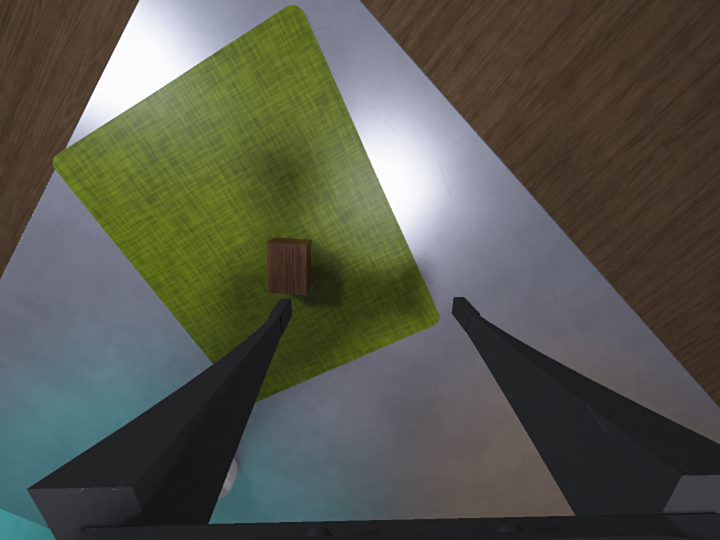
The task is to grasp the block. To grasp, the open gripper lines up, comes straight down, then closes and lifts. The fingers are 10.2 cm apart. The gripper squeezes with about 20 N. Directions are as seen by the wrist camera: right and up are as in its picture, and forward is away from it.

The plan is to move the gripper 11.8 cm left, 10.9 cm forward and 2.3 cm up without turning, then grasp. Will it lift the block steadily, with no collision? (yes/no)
no

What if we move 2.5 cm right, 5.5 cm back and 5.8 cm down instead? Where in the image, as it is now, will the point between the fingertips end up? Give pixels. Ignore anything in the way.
(437, 461)

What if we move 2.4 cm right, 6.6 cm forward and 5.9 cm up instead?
(395, 229)

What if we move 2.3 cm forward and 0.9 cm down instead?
(370, 313)

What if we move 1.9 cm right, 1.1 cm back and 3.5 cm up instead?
(404, 249)
